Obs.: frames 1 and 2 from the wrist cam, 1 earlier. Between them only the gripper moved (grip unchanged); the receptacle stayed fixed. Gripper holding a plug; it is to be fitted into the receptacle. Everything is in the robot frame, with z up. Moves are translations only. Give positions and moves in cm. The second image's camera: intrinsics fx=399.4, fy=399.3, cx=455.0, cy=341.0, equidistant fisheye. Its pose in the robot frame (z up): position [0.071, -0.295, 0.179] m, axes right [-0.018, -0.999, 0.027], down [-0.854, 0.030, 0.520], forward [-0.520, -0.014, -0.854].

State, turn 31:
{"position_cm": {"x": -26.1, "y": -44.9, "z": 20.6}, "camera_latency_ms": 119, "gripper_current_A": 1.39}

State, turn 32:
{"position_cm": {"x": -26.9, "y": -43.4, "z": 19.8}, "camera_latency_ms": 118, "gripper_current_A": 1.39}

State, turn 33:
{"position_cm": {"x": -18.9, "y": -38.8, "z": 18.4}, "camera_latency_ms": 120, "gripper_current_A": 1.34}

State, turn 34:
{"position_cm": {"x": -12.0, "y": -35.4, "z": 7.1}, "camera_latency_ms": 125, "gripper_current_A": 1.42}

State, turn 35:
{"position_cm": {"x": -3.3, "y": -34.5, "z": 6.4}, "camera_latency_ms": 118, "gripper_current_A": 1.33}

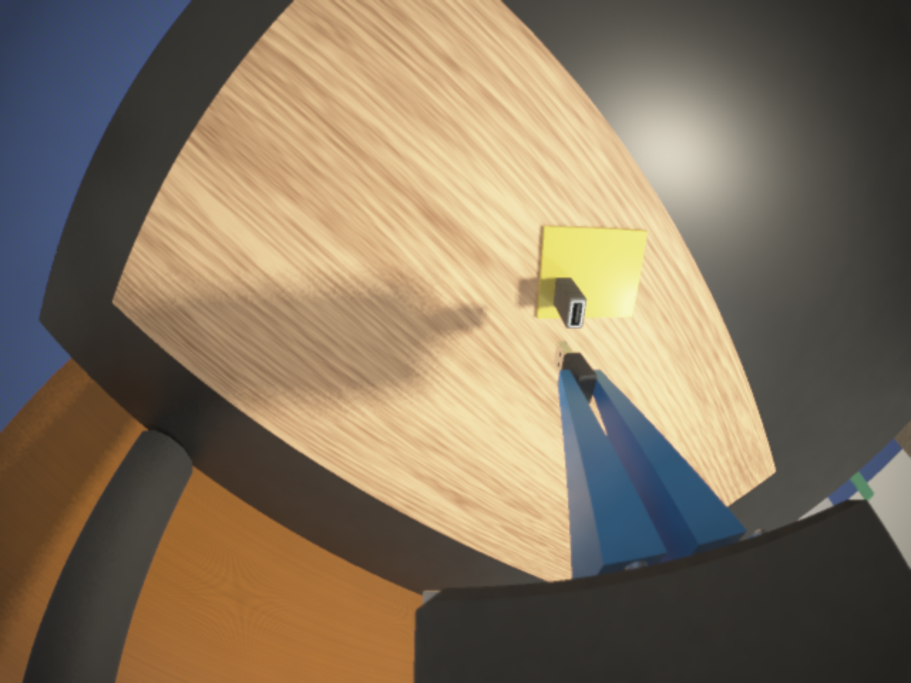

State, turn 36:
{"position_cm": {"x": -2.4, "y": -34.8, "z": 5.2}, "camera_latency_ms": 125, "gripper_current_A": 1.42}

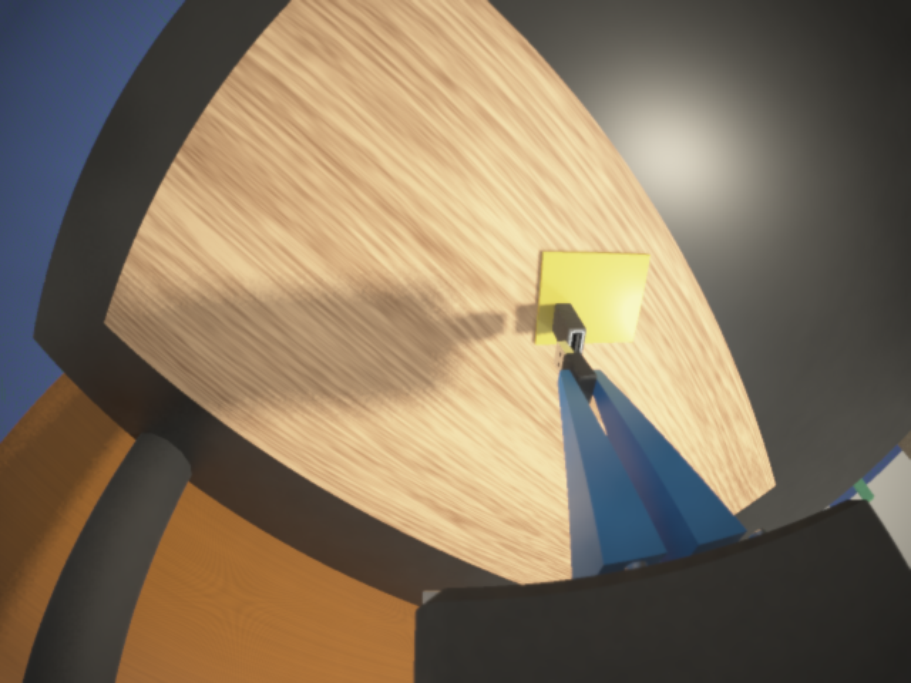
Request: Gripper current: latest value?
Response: 1.42 A
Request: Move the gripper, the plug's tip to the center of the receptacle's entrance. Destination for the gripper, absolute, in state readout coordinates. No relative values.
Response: {"x": -2.2, "y": -35.7, "z": 4.9}
